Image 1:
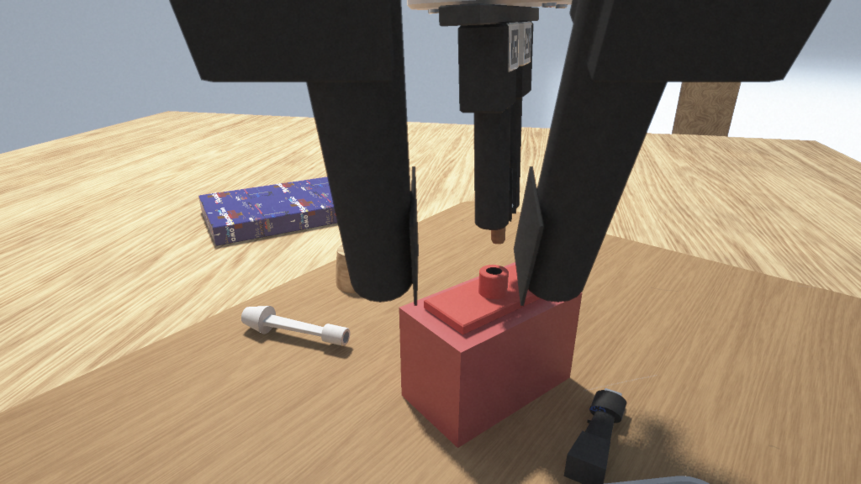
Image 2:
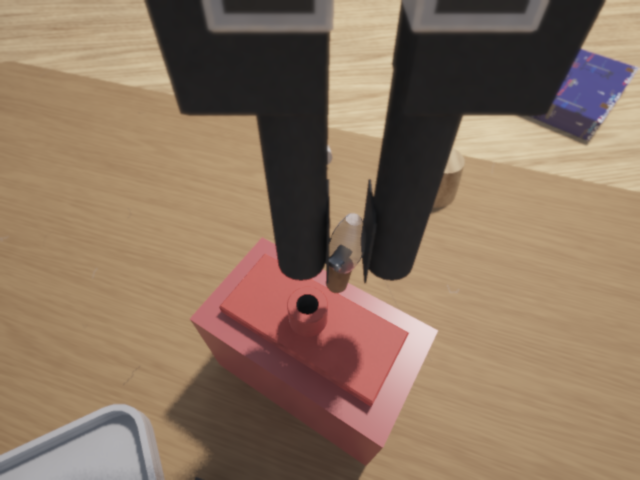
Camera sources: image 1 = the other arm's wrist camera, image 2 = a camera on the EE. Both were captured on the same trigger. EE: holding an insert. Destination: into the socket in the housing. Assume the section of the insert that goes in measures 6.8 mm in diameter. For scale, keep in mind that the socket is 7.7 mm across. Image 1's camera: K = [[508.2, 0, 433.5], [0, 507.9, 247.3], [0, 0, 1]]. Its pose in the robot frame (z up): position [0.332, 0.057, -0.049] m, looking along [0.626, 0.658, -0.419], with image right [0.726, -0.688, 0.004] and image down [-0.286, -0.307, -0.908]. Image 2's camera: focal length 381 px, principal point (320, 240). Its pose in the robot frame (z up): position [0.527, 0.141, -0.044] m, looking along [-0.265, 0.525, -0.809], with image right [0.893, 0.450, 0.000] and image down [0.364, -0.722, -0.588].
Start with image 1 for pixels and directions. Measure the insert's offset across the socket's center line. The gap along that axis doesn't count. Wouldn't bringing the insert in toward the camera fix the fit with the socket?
Yes

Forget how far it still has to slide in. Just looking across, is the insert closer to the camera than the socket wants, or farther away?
farther away

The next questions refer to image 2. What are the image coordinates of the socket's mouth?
(307, 304)

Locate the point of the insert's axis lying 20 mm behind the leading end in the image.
(346, 246)

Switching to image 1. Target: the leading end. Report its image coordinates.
(498, 242)

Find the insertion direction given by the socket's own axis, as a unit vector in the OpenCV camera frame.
[0.00, 0.91, 0.42]

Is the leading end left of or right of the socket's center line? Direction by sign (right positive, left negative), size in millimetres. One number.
1.1

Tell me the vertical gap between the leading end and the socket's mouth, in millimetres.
10.6 mm

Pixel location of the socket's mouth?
(494, 270)

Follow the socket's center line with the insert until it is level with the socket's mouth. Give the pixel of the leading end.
(496, 262)

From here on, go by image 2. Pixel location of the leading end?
(335, 286)

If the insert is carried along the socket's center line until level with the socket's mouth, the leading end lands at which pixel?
(334, 301)

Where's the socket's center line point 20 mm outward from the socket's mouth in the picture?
(305, 272)

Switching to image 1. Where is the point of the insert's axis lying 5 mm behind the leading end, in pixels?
(498, 232)

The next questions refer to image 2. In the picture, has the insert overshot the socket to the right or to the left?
It has overshot to the right.

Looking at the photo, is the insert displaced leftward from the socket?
No

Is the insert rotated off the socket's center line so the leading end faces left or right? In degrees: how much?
left, 7°

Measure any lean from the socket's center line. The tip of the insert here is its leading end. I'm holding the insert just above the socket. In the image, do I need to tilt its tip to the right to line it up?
Yes
